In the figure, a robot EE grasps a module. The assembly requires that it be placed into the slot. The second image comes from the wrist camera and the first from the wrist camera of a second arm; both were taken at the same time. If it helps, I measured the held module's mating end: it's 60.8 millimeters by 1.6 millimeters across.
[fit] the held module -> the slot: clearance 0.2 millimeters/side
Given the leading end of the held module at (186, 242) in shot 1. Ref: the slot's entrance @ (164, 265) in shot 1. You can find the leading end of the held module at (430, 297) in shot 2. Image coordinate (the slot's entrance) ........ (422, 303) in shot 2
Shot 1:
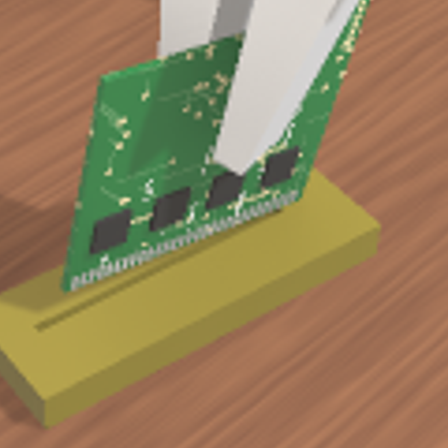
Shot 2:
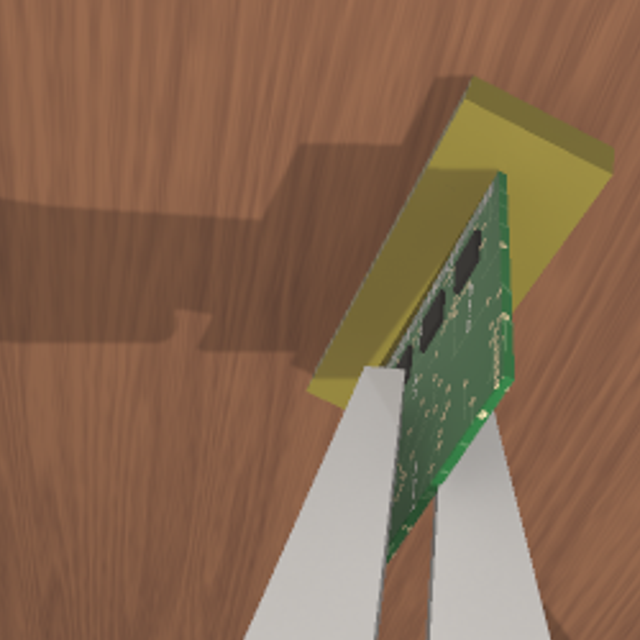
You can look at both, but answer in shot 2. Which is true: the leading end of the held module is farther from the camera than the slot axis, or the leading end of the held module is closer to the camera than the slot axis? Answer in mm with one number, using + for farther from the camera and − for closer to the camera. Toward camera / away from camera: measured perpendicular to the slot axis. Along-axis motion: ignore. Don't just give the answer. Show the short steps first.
Shot 2: leading end at (430, 297), slot at (422, 303)
Shot 1: leading end at (186, 242), slot at (164, 265)
Let g be the gap along the axis, d the offset away from shot 2's camera, and s the offset to the right in shot 2
s ≈ 1.0 mm
In shot 2 it looks -1.5 mm out along the axis: 0.67 g + 0.74 d = -1.5
In shot 1 it looks 5.0 mm out along the axis: 0.71 g - 0.52 d - 0.49 s = 5.0
Solving: g = 3.8 mm, d = -5.4 mm
Answer: -5.4
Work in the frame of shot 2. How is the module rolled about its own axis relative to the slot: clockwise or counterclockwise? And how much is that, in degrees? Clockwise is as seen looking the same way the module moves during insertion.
0°
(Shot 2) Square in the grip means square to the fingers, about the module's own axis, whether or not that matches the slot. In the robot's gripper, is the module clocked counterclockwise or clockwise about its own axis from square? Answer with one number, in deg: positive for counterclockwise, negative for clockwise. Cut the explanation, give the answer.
-20
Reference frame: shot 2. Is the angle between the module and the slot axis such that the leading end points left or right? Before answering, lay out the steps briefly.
Leading end at (430, 297)
50 mm back along its center line: (412, 504)
If it were straight, that would be at (361, 512)
The difference has a component of 45.4 px right
At about 6.86 px/mm, that's 45.4 / 6.86 = 6.6 mm
Its back end leans asin(6.6 / 50) = 8° that way, so its leading end points left
Answer: left
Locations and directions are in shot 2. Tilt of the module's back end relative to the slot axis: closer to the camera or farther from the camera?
closer
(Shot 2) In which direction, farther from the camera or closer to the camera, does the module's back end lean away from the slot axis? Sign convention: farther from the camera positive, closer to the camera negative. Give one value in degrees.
-6
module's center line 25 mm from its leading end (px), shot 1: (211, 152)
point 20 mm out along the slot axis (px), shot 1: (165, 193)
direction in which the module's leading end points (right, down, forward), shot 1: [-0.18, 0.67, 0.72]
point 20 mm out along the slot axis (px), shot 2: (399, 374)
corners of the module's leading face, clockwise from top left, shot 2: (495, 174), (504, 178), (376, 400), (368, 397)
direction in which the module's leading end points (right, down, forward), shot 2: [0.05, -0.56, 0.83]
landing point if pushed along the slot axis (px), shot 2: (434, 285)
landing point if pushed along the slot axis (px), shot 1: (186, 255)
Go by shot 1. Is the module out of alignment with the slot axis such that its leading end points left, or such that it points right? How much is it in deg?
9° left
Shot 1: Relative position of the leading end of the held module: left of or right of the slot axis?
right
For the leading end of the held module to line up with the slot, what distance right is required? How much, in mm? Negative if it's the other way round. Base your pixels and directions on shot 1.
-4.5
